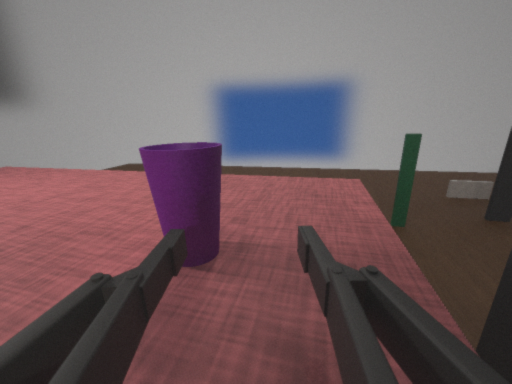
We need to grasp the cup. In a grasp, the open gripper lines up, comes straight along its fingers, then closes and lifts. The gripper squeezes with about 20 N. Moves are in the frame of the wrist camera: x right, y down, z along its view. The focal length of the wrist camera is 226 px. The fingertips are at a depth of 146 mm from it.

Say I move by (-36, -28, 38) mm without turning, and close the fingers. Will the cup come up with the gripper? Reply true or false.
false
